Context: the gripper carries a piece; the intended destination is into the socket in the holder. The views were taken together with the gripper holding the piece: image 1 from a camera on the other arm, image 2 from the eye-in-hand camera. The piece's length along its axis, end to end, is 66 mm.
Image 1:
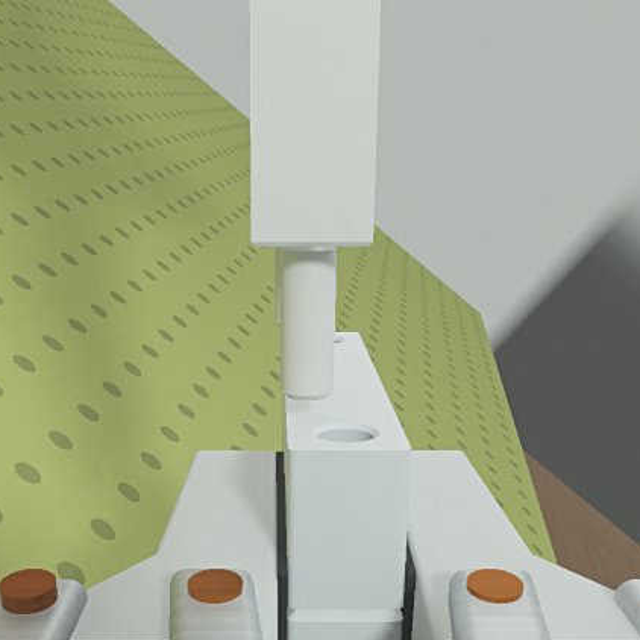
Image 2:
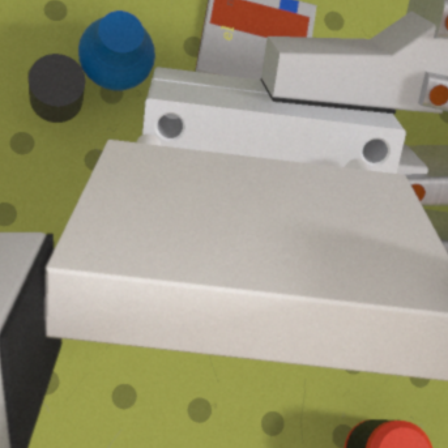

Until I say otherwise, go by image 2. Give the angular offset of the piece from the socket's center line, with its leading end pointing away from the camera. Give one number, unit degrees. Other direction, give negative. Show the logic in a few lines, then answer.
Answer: Leading end at (252, 156)
50 mm back along its center line: (257, 270)
If it were straight, that would be at (268, 272)
The difference has a component of 3.1 px toward the camera
At about 6.1 px/mm, that's 3.1 / 6.1 = 0.5 mm
Its rear end leans asin(0.5 / 50) = 1° that way, so its leading end points away from the camera
=> +1
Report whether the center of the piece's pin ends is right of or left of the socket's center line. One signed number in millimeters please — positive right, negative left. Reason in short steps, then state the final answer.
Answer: Leading end at (252, 156), socket at (273, 139)
Gap along the axis ≈ 1.7 mm
Pushed straight in, it lands at (252, 154)
Its miss has a component of 23.4 px left
Scale that way ≈ 4.92 px/mm
Offset = 23.4 / 4.92 = 4.8 mm
=> -4.8
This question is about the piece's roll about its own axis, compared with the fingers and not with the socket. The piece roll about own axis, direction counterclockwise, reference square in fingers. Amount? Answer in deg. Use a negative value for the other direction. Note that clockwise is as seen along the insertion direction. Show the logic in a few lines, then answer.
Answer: Across its leading end, its midline runs from (137, 143) to (367, 170)
Square in the fingers, that would run from (136, 155) to (369, 158)
So it's rolled about 6° clockwise
=> -6
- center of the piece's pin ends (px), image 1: (298, 354)
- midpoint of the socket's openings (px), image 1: (331, 376)
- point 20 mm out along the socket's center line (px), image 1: (335, 191)
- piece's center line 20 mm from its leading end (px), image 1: (299, 173)
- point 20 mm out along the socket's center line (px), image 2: (281, 174)
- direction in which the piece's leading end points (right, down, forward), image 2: [0.02, -0.41, 0.91]
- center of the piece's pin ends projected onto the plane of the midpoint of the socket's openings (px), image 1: (298, 368)
